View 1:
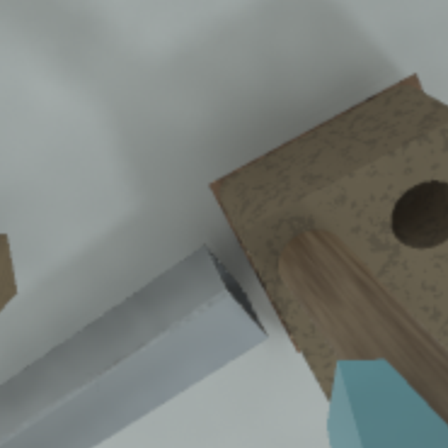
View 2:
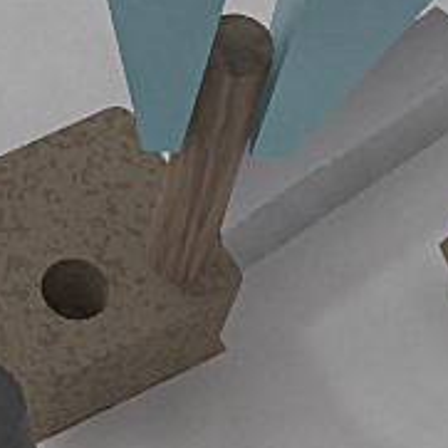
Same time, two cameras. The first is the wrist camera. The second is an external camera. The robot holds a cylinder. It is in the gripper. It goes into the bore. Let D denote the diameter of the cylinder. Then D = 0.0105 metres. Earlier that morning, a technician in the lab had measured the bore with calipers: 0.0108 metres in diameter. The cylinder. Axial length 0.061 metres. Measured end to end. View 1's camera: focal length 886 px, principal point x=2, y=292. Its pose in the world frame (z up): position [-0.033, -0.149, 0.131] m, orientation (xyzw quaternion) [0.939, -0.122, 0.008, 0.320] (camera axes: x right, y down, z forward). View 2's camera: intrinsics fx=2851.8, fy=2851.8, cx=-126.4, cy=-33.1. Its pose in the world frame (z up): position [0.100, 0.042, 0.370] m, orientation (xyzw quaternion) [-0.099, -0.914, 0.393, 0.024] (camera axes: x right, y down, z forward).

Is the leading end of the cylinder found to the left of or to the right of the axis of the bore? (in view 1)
Left
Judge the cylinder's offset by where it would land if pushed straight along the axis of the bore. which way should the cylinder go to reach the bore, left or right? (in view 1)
right
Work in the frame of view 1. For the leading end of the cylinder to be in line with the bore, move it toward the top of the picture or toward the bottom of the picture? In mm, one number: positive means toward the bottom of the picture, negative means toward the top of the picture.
-7
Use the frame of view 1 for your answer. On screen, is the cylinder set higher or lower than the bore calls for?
lower
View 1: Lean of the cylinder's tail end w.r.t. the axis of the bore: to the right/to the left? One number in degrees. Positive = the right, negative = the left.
3
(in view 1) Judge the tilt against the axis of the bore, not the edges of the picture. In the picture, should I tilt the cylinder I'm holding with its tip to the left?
No
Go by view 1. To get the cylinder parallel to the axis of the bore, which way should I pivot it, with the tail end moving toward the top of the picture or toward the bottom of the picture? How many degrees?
0°
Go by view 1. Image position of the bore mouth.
x=427, y=215
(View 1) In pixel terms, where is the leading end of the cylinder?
x=312, y=261
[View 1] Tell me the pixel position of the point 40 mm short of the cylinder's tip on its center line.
x=429, y=401
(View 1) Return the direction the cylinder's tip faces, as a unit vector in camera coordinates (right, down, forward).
[-0.01, -0.42, 0.91]
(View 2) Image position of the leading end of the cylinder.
x=178, y=252
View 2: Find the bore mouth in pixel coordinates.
x=75, y=289
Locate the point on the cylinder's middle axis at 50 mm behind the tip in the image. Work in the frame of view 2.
x=225, y=86
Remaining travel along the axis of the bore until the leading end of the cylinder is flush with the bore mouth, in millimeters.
1 mm
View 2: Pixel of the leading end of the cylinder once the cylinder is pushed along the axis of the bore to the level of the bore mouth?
x=177, y=255
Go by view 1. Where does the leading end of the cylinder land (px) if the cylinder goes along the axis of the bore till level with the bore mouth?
x=310, y=259
